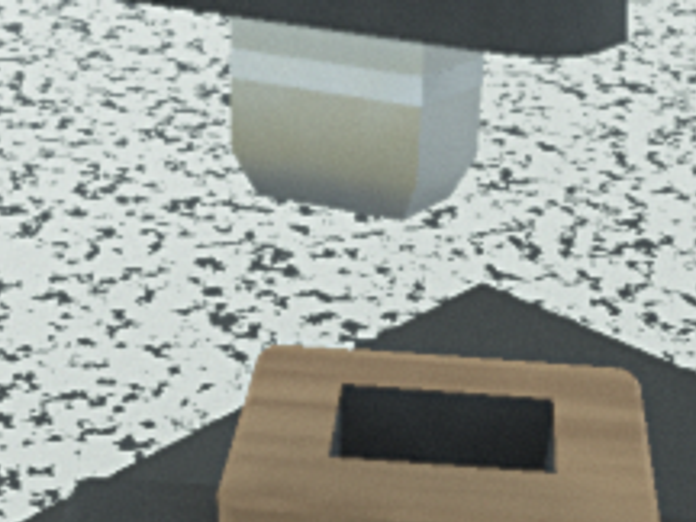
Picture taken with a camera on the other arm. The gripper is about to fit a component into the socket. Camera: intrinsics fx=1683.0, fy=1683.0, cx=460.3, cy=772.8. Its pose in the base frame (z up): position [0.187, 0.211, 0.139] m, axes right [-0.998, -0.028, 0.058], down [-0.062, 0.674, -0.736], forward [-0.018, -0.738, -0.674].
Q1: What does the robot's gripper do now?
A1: Swing the component's tail end 5.4 degrees toward the viewer, pivoting on its leading end. Twist it 22.5 degrees anticlockwise, as seen from its tail end. Move the component 5 mm to the right and 5 mm toward the viewer. Then slide it straight in.

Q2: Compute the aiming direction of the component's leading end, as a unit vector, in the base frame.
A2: [0.00, 0.18, -0.98]

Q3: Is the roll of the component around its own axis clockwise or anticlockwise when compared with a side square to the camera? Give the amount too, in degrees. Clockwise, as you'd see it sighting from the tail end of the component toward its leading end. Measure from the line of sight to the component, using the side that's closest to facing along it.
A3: Clockwise, 26.1 degrees

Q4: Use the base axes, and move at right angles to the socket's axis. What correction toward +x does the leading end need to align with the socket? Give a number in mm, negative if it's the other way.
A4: -5

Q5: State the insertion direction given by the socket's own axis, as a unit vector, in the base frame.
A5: [0.01, 0.08, -1.00]
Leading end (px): (354, 197)
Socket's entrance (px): (445, 426)
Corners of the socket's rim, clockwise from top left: (341, 383), (553, 398), (556, 473), (327, 457)
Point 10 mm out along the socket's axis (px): (459, 208)
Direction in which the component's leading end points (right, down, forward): [-0.06, 0.84, 0.53]
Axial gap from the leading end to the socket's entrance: 9 mm
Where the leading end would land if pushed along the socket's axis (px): (349, 378)
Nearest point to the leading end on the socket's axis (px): (457, 240)
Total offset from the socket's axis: 6 mm
